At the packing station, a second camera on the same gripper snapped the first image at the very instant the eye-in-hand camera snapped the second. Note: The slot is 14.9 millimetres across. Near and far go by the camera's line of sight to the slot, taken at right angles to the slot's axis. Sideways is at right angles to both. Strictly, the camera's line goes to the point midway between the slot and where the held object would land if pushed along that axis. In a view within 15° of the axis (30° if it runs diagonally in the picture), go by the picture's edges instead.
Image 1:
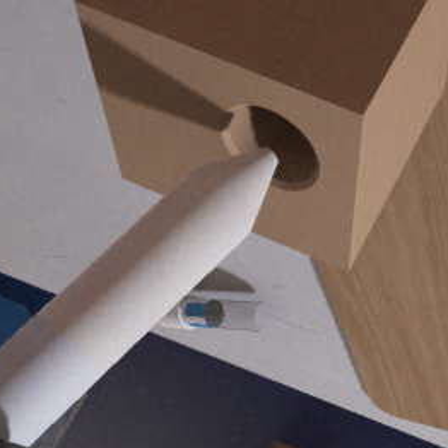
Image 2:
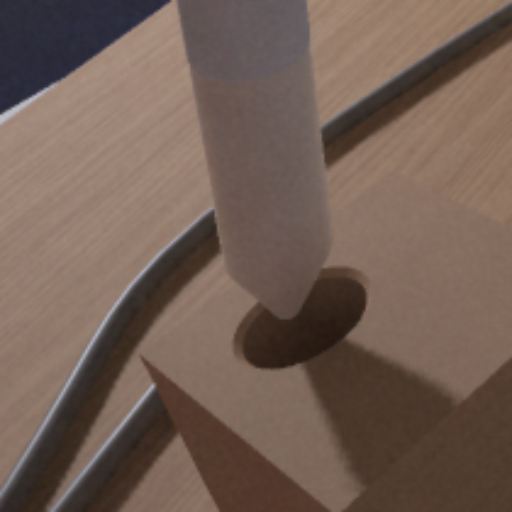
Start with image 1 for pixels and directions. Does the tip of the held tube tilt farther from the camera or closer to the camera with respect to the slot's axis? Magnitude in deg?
11° closer
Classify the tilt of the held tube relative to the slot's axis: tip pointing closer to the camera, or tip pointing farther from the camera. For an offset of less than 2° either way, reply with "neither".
closer
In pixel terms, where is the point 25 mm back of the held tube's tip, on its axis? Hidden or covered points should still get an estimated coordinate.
(152, 266)
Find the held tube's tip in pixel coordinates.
(270, 155)
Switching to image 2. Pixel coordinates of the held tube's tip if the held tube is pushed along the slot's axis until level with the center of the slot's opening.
(292, 319)
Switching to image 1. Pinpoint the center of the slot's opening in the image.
(270, 149)
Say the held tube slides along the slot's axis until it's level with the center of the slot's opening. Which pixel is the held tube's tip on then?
(275, 147)
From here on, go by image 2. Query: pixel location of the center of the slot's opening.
(303, 316)
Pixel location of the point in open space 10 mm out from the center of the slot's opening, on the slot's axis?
(275, 252)
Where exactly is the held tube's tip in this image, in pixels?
(287, 308)
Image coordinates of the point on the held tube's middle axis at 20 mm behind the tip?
(270, 191)
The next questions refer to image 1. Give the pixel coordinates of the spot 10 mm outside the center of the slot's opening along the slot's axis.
(240, 199)
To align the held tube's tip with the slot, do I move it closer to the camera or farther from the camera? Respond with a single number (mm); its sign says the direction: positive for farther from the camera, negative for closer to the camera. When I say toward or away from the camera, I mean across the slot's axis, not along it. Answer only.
1.2
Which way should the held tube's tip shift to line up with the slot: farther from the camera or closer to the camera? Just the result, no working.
farther
